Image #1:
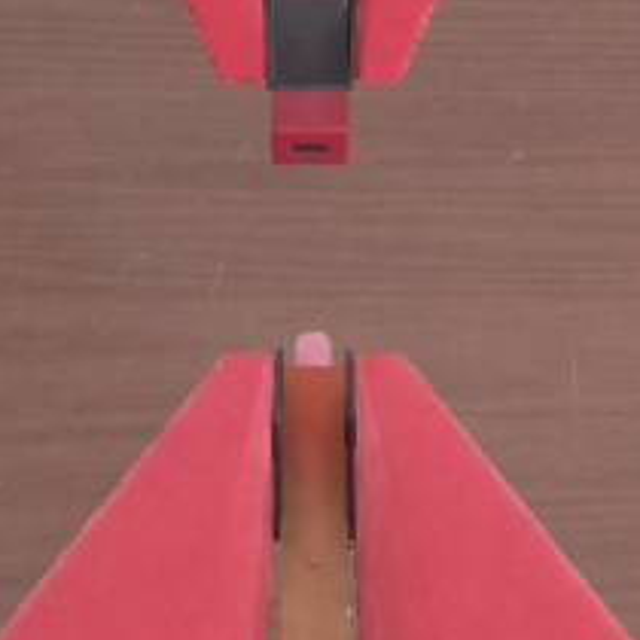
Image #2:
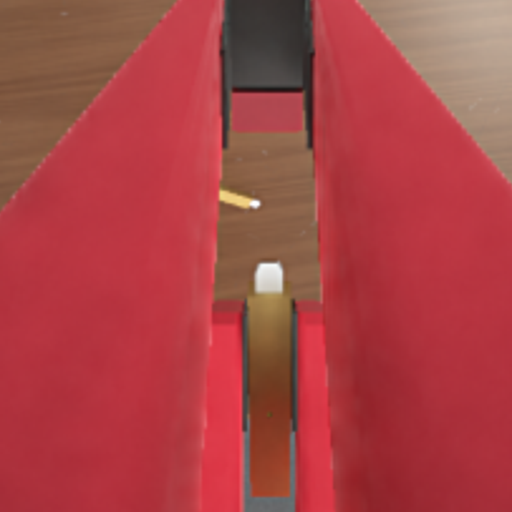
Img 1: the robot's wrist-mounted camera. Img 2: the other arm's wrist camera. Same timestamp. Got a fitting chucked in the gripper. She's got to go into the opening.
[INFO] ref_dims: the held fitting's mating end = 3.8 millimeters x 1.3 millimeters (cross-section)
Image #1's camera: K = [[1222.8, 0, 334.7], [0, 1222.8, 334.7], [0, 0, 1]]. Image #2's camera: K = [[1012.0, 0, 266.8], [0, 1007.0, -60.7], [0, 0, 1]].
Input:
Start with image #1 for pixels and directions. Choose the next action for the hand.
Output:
Shift the fitting 1.7 mm toward the camera. Then push it straight in.

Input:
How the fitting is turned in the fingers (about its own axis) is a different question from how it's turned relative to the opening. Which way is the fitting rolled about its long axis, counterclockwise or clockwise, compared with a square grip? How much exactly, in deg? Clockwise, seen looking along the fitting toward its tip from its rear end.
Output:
Can't tell exactly from this view: probably between 9° clockwise and 24° counterclockwise. A closer look or another angle would help.
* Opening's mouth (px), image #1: (310, 148)
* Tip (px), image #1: (313, 334)
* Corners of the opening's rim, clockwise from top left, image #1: (292, 143), (328, 143), (328, 153), (292, 153)
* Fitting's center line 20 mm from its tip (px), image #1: (314, 504)
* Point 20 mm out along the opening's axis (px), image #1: (310, 288)
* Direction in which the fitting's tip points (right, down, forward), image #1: [-0.02, -0.84, 0.54]
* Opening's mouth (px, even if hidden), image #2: (267, 119)
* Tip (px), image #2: (269, 261)
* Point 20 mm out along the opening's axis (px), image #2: (267, 241)
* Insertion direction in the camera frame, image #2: [0.00, -0.93, -0.37]
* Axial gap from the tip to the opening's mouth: 24.9 mm
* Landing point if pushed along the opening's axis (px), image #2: (269, 112)
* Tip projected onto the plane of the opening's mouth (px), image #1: (312, 158)
